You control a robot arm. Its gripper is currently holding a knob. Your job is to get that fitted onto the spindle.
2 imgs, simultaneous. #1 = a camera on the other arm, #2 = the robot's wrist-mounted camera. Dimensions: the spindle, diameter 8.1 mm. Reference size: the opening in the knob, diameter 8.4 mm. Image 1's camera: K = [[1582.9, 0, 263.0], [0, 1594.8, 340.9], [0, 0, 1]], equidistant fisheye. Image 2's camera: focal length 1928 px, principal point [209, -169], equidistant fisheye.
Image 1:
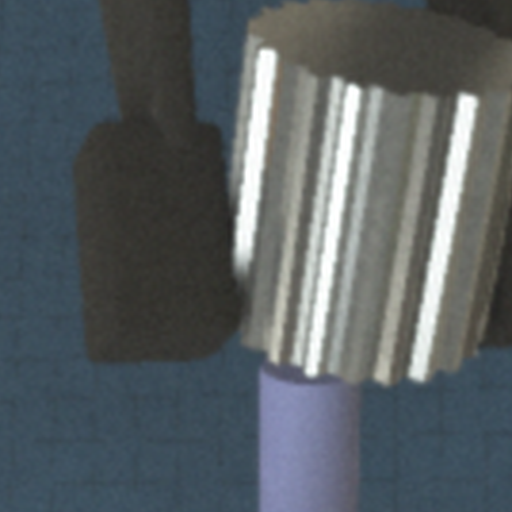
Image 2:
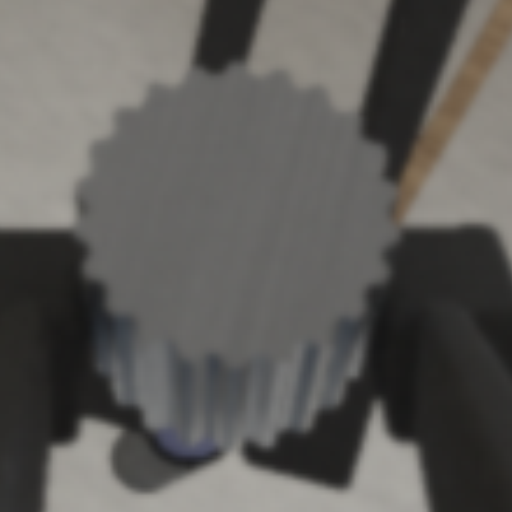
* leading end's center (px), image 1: [349, 313]
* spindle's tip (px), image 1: [310, 366]
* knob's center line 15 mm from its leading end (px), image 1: [378, 134]
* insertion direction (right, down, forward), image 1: [0.00, 0.94, 0.34]
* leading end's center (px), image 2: [228, 315]
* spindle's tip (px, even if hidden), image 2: [246, 371]
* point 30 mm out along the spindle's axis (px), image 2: [296, 328]
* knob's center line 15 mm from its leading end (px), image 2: [234, 247]
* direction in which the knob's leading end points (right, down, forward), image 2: [-0.01, 0.53, 0.85]
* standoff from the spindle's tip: 5.6 mm
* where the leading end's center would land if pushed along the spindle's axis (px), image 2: [222, 323]
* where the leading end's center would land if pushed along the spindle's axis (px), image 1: [348, 380]
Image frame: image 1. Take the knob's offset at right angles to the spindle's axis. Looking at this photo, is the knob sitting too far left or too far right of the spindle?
It's sitting too far right.
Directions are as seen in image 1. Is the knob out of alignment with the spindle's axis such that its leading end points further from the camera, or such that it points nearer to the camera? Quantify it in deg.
9 degrees further
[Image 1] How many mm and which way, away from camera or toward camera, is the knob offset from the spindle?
2.9 mm toward the camera.
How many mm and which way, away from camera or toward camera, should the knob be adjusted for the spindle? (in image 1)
2.9 mm away from the camera.
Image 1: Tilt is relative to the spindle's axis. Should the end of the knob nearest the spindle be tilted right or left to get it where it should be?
right
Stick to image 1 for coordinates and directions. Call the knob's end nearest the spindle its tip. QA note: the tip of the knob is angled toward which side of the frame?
Left
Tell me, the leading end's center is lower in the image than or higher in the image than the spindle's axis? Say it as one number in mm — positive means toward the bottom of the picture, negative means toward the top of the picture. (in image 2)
-3.7
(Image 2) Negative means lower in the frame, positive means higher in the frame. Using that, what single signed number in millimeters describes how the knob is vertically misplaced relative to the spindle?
+3.7 mm
